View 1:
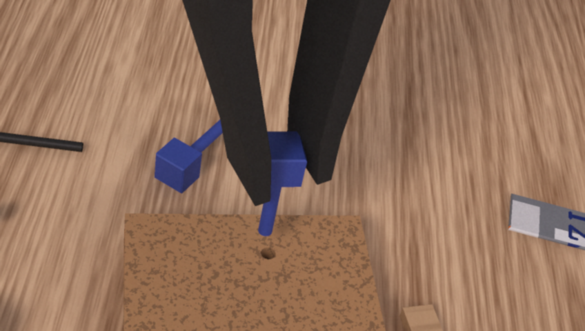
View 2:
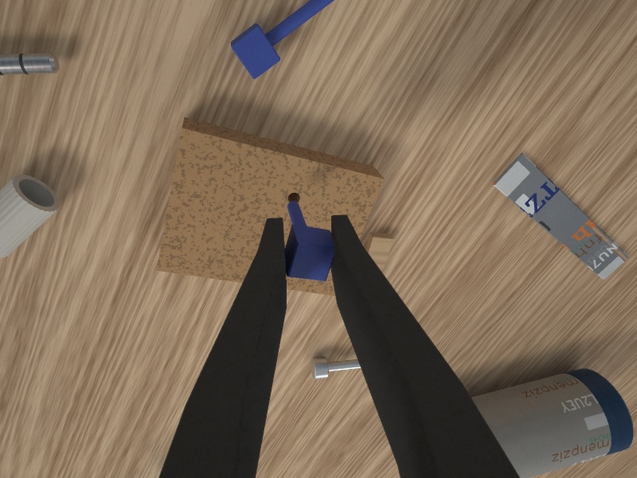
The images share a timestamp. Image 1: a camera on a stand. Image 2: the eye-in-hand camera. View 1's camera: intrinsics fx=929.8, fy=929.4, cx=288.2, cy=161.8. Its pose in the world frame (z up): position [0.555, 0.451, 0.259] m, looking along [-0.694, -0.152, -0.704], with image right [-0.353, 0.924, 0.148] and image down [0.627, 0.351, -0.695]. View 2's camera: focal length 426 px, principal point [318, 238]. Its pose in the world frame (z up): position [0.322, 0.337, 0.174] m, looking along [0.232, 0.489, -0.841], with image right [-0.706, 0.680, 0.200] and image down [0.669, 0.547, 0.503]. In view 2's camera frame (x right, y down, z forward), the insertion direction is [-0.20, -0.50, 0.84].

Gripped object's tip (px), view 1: [265, 230]
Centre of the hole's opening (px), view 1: [268, 253]
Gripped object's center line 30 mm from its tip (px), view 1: [277, 168]
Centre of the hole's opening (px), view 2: [294, 198]
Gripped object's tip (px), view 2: [293, 206]
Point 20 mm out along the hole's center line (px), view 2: [302, 220]
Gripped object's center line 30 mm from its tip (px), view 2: [306, 246]
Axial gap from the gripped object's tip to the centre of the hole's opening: 11 mm
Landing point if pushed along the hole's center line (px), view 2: [289, 195]
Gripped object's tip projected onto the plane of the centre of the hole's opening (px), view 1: [261, 251]

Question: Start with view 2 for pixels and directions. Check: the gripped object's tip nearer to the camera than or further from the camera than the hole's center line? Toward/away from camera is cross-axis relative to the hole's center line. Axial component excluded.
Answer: Nearer

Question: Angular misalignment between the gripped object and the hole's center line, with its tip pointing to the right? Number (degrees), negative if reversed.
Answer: 0

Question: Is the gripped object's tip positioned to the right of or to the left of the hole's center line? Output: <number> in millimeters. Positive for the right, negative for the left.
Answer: -1

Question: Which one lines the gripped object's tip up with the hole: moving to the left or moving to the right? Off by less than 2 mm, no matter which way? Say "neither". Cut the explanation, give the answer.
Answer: neither

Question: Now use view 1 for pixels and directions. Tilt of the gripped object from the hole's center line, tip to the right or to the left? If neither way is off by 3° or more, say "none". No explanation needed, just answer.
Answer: none
